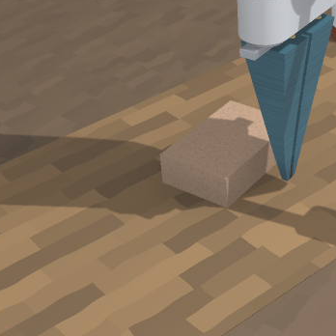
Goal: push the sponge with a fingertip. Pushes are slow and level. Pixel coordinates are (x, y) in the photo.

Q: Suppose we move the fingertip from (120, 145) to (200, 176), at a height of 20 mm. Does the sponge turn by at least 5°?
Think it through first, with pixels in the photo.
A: In the photo, it goes mostly right.
The center of mass is at (229, 151). Projected to the push's height, it's at (228, 143).
The push's line passes below the center of mass.
Pushing right, below the center of mass, turns it counterclockwise.
Answer: Yes.
